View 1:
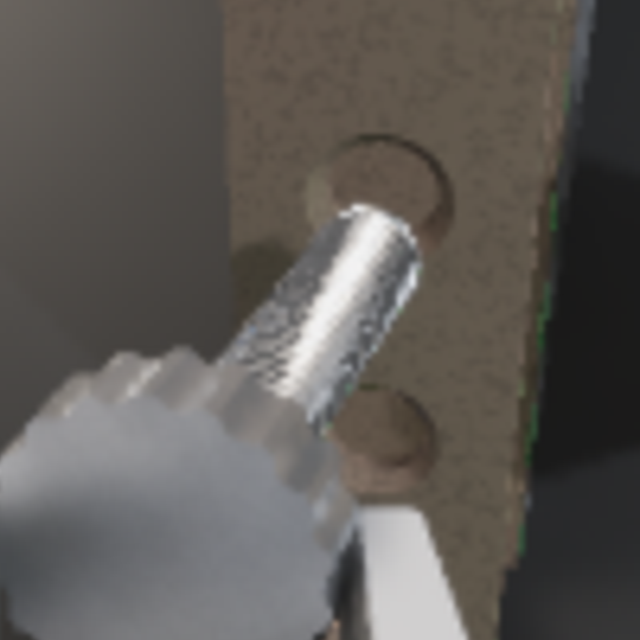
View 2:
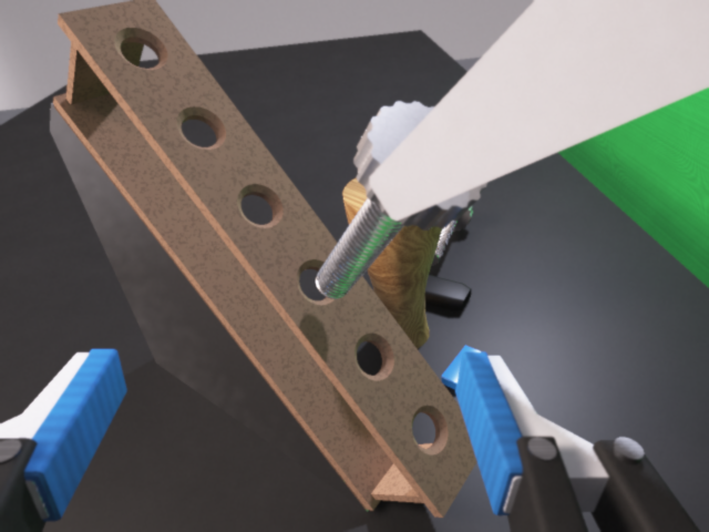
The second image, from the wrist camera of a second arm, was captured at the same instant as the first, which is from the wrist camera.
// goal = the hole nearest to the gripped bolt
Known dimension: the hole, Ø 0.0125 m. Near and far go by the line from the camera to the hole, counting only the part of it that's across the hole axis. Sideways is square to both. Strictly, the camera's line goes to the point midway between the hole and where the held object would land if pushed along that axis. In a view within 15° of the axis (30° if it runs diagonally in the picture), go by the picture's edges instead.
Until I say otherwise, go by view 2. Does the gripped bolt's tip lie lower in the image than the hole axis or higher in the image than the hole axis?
Lower
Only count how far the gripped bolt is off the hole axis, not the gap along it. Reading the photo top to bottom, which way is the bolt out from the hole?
Toward the bottom
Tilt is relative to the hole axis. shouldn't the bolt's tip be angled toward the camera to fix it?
yes
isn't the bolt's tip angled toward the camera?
no
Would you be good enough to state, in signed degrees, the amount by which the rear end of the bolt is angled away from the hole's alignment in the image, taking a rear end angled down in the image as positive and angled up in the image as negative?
-10.5°
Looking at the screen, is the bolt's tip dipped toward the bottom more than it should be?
Yes
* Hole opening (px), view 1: (379, 203)
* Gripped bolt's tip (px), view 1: (367, 258)
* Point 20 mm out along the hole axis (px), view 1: (347, 303)
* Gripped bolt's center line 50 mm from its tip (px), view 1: (226, 460)
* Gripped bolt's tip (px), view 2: (332, 283)
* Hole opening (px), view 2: (318, 281)
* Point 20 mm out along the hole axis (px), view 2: (348, 261)
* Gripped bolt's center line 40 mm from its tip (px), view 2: (378, 221)
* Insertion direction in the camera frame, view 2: [-0.52, 0.34, 0.78]
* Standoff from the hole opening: 6 mm
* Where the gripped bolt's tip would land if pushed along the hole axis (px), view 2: (323, 289)
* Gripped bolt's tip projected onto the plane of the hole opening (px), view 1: (377, 227)
